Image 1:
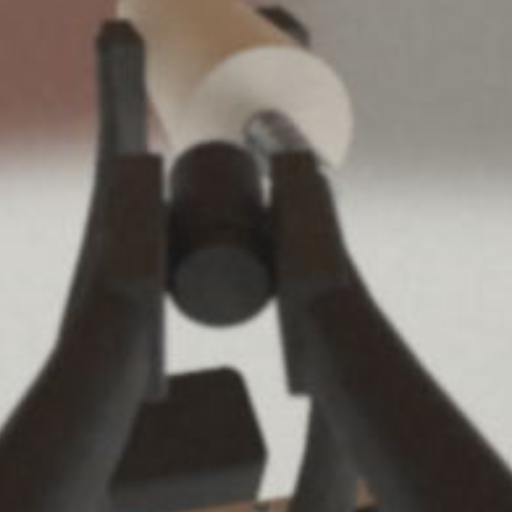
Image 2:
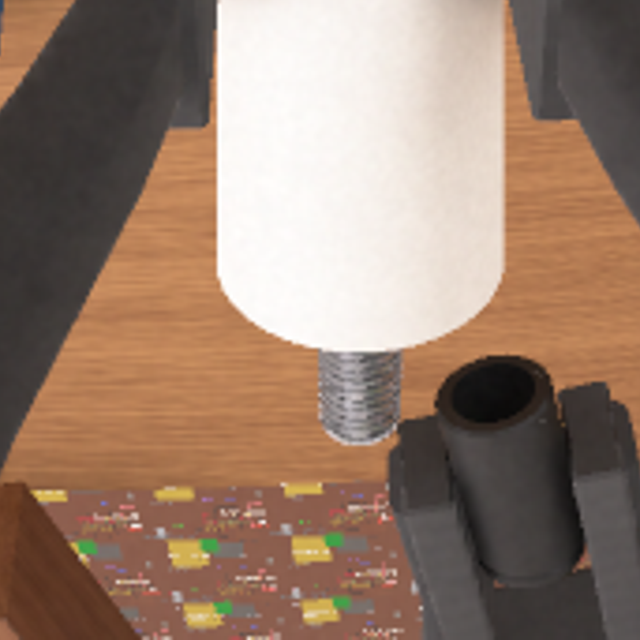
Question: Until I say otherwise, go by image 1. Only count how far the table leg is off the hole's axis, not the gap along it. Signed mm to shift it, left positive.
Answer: 12.2 mm

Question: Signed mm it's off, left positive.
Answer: -12.2 mm

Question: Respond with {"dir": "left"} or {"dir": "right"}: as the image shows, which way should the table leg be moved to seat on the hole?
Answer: {"dir": "left"}

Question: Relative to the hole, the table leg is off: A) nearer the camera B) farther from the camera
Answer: B

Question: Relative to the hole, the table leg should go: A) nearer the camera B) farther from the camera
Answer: A

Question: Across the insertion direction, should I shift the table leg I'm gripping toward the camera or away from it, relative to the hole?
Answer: I should shift it toward the camera.

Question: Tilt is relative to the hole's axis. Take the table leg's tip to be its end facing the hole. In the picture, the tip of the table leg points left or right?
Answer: right

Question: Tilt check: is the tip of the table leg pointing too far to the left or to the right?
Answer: right

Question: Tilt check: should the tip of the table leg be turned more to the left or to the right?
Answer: left
